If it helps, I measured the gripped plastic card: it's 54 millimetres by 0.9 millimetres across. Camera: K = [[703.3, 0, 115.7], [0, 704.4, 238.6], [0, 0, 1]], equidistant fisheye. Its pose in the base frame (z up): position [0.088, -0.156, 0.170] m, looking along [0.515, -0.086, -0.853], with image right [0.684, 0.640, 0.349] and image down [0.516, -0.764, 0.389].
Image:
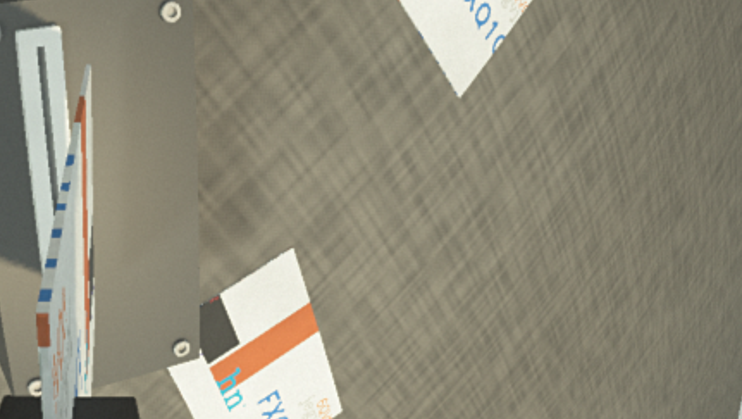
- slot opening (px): [53, 178]
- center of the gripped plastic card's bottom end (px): [90, 201]
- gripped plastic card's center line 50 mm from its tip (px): [77, 347]
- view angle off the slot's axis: 24 degrees
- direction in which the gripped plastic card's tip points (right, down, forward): [0.00, -0.43, 0.90]
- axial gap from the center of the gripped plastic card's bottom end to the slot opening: 10.3 mm
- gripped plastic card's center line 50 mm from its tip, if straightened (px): [208, 330]
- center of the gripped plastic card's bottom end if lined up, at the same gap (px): [68, 195]
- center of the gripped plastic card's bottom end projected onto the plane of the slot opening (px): [74, 184]
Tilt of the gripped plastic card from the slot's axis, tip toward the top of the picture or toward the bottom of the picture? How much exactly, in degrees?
up, 1 degree
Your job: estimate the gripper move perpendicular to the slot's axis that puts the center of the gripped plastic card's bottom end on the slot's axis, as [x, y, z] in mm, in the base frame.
[-4.6, -1.6, 0.0]
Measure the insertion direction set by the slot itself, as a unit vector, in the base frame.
[0.00, 0.00, -1.00]
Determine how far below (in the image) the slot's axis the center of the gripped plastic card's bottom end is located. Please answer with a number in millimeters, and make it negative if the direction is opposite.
1.9
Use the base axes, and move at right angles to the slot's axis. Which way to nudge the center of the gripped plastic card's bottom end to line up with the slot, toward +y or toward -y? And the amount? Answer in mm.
-y, 1.6 mm
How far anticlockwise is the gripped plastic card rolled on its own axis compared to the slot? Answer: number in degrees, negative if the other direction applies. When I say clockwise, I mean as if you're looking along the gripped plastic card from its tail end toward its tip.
-4
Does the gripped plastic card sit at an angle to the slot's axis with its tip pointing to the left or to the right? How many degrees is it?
right, 20 degrees
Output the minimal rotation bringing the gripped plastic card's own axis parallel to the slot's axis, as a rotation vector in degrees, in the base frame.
[-15, 14, 0]
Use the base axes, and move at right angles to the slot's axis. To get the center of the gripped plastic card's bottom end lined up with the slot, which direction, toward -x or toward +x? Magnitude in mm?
-x, 4.6 mm
